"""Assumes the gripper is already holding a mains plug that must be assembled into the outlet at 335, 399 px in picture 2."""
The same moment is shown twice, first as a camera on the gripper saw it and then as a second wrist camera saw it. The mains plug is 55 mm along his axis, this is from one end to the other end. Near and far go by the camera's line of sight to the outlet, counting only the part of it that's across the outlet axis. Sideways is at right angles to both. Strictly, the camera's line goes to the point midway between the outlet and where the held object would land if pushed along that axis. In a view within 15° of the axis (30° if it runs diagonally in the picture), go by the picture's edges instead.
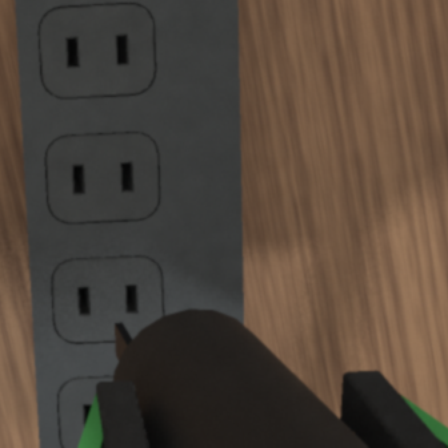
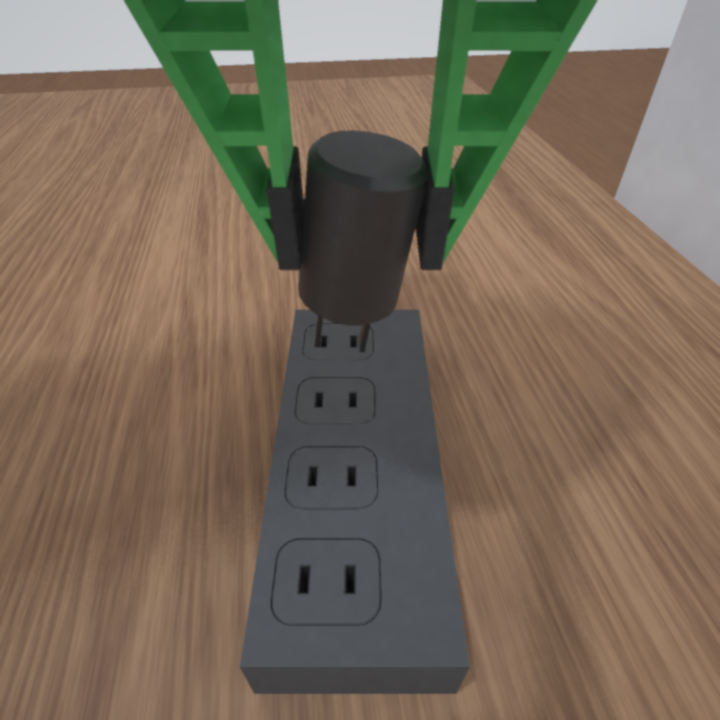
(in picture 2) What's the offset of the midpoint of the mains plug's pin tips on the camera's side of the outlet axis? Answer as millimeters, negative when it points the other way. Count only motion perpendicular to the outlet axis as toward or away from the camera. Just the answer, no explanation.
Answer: 19.4

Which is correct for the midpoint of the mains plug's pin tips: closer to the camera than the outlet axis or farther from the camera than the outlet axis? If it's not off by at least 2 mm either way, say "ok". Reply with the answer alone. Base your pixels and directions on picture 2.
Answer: closer

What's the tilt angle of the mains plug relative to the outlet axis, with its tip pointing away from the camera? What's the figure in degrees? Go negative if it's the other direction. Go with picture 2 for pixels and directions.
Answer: 1

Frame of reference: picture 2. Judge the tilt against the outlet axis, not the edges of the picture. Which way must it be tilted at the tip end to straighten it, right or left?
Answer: right

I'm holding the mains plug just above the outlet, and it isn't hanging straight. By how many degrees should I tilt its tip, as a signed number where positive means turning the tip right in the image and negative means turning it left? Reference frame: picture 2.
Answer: 8°

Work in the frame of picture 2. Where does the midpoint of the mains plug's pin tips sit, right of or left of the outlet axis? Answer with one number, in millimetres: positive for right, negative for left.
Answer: 2.1

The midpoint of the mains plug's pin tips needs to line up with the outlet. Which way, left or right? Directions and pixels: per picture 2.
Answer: left
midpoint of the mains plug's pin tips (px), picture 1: [151, 333]
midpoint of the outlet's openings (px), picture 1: [102, 178]
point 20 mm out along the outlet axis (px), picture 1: [112, 199]
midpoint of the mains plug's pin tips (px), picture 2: [339, 343]
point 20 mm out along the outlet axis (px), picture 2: [333, 361]
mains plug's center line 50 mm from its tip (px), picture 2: [366, 173]
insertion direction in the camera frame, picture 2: [0.00, 0.73, 0.68]
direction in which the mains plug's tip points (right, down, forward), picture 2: [-0.14, 0.72, 0.68]
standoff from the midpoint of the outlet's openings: 45.2 mm
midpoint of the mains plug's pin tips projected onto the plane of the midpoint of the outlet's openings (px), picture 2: [343, 440]
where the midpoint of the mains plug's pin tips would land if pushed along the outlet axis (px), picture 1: [118, 248]

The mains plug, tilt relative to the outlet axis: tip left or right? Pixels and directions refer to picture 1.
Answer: left

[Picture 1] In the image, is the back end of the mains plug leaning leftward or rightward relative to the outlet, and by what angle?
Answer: Rightward, 8°

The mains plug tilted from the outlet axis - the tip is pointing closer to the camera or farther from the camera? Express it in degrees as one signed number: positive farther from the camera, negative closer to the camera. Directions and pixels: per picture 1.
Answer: -3
